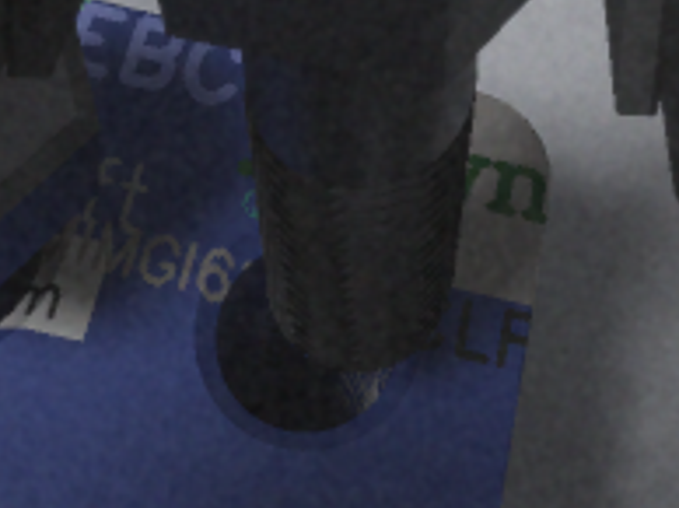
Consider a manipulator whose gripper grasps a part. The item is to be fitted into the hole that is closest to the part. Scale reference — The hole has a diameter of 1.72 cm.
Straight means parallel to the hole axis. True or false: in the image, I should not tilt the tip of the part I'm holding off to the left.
False
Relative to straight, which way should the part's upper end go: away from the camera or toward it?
Its upper end should go away from the camera.
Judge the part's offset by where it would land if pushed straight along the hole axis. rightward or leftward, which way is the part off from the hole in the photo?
rightward
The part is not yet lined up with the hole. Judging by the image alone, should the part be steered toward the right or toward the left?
Toward the left
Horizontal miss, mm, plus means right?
3.1 mm
